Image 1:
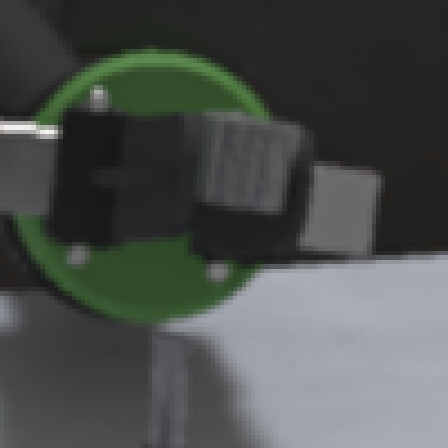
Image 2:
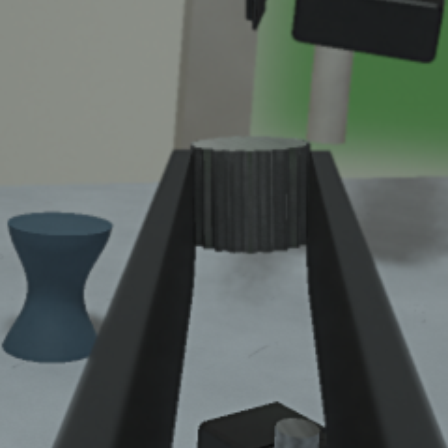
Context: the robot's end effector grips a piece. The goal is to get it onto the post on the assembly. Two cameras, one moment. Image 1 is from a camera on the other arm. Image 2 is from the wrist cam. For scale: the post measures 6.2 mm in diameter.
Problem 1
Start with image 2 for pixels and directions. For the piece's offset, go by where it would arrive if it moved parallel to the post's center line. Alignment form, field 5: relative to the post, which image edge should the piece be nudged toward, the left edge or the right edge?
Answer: Right edge
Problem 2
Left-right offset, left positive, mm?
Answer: 8.8 mm
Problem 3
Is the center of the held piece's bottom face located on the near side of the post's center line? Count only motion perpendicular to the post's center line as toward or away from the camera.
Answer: no
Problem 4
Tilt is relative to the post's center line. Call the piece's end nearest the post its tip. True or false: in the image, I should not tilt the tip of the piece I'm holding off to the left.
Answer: False
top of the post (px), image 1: (173, 335)
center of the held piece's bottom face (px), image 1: (236, 201)
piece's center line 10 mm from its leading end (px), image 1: (246, 143)
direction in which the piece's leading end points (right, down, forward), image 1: [-0.17, 0.94, 0.28]
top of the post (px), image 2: (297, 427)
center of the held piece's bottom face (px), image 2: (251, 239)
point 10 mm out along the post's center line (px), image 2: (303, 358)
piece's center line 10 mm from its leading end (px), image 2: (250, 170)
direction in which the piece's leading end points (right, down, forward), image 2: [0.01, 1.00, 0.03]
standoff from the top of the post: 25.1 mm
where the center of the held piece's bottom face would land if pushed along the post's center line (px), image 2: (237, 408)
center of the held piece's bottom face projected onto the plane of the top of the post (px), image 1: (225, 343)
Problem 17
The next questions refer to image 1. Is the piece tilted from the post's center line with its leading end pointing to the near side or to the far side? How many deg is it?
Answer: 0.8° to the near side
